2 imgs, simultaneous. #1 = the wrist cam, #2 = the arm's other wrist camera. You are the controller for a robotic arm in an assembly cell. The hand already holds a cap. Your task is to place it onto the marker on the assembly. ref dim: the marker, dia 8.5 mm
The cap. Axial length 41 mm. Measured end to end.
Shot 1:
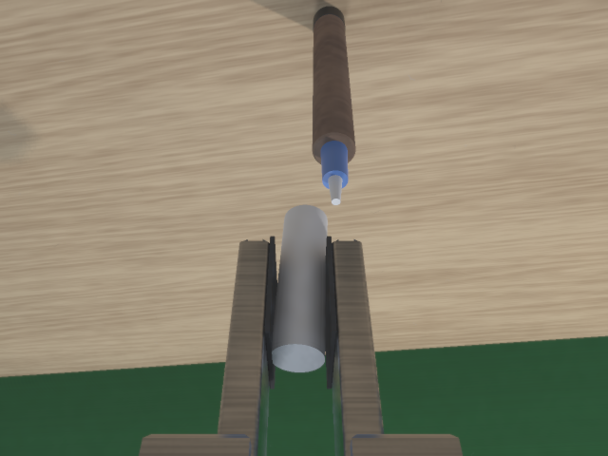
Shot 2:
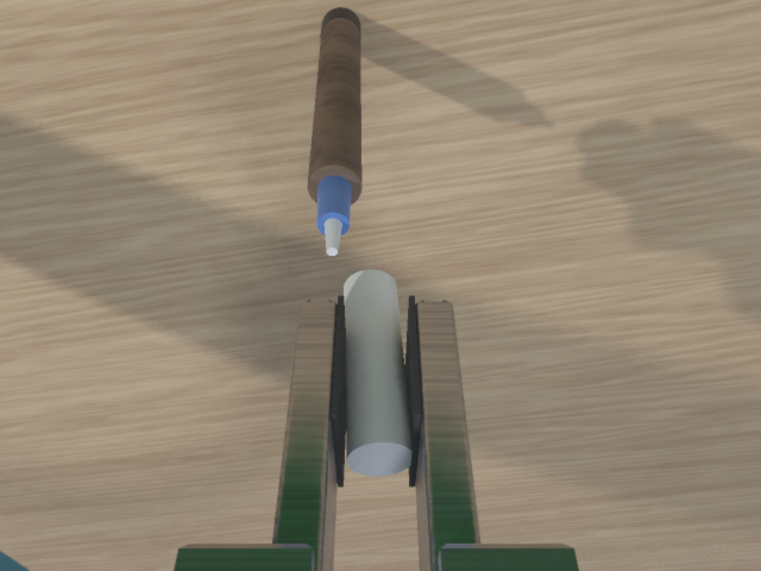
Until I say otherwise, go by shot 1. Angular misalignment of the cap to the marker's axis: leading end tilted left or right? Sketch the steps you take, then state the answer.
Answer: Leading end at (305, 219)
30 mm back along its center line: (300, 314)
If it were straight, that would be at (303, 314)
The difference has a component of 3.8 px left
At about 4.46 px/mm, that's 3.8 / 4.46 = 0.9 mm
Its tail end leans asin(0.9 / 30) = 2° that way, so its leading end points right
So: Right
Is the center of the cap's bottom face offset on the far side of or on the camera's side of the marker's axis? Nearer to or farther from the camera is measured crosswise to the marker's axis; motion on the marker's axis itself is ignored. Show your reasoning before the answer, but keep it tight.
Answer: Shot 1: leading end at (305, 219), marker at (336, 201)
Shot 2: leading end at (370, 287), marker at (332, 251)
Let g be the gap along the axis, d the offset away from shot 1's camera, and s the offset to the right in shot 1
s ≈ -8.3 mm
In shot 1 it looks 4.4 mm out along the axis: 0.68 g + 0.73 d + 0.03 s = 4.4
In shot 2 it looks 7.4 mm out along the axis: 0.68 g - 0.73 d + 0.09 s = 7.4
Solving: g = 9.4 mm, d = -2.4 mm
So: Camera's side
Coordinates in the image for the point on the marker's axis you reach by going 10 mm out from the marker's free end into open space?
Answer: (337, 227)
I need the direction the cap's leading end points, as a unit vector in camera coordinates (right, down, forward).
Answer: [0.05, -0.71, 0.70]
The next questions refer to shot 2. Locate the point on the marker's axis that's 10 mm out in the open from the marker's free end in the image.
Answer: (330, 283)
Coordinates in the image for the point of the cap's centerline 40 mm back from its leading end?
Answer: (380, 453)
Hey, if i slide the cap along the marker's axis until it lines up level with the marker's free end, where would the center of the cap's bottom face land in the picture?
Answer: (369, 257)
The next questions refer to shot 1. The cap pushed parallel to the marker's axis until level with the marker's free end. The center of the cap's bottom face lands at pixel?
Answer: (306, 196)
